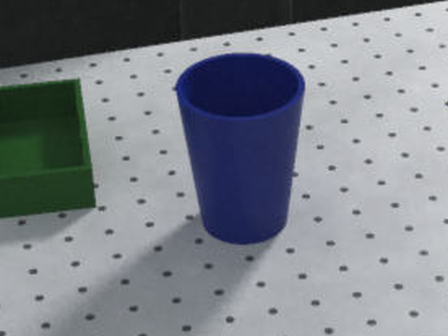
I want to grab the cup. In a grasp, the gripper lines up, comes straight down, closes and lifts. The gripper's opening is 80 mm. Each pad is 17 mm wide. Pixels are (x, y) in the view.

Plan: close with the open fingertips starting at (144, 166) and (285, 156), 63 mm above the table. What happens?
A finger hits the cup on the way in.
